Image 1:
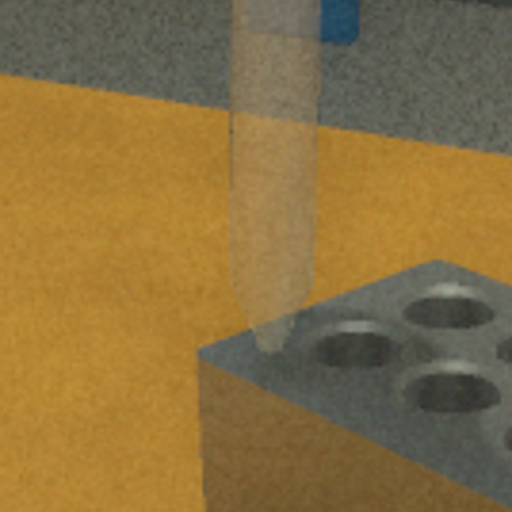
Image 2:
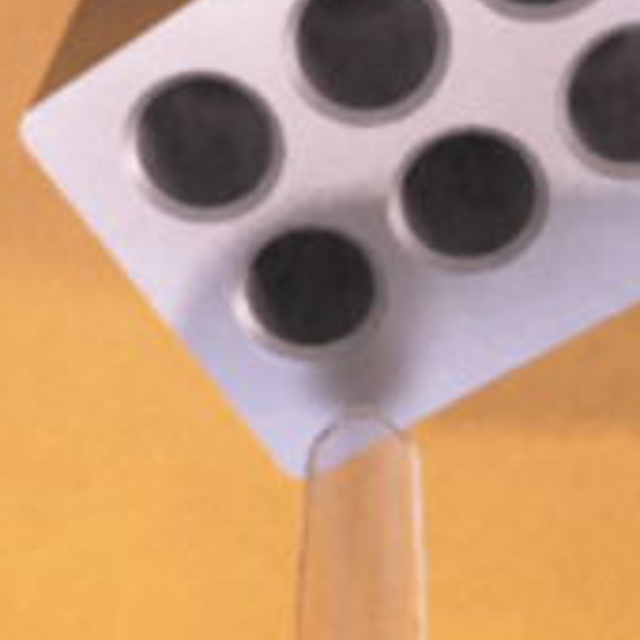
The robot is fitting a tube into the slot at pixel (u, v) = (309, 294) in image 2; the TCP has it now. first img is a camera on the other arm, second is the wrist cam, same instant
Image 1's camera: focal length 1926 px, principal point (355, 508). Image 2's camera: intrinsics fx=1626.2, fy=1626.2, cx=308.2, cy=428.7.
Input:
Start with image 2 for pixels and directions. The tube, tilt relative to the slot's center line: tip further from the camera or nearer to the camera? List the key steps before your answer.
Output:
Tip at (363, 417)
30 mm back along its center line: (360, 545)
If it were straight, that would be at (365, 554)
The difference has a component of 8.8 px nearer to the camera
At about 7.14 px/mm, that's 8.8 / 7.14 = 1.2 mm
Its tail end leans asin(1.2 / 30) = 2° that way, so its tip points further from the camera
Answer: Further

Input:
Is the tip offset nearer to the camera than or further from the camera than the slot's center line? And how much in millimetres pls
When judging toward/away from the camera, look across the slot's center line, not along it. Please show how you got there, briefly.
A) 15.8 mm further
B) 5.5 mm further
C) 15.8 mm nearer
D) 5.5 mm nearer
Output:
Image 2: tip at (363, 417), slot at (309, 294)
Image 1: tip at (270, 348), slot at (355, 344)
Let g be the gap along the axis, d the offset away from image 2's camera, and s the offset to the right in image 2
s ≈ 7.1 mm
In image 2 it looks 15.5 mm out along the axis: 0.46 g + 0.89 d - 0.03 s = 15.5
In image 1 it looks -0.7 mm out along the axis: 0.91 g - 0.07 d - 0.41 s = -0.7
Solving: g = 3.6 mm, d = 15.8 mm
Answer: A

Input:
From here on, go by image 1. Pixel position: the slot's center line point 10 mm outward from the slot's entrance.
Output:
(355, 291)

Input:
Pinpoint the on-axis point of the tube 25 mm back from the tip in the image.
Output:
(272, 207)

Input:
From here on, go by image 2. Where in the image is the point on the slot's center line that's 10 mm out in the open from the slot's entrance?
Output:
(308, 332)

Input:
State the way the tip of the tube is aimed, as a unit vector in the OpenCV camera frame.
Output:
[0.04, -0.49, 0.87]

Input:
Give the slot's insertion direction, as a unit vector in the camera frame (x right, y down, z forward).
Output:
[0.02, -0.53, 0.85]

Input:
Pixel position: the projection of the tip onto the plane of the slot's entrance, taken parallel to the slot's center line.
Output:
(363, 402)

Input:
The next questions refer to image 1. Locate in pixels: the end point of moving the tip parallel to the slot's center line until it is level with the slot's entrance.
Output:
(271, 368)
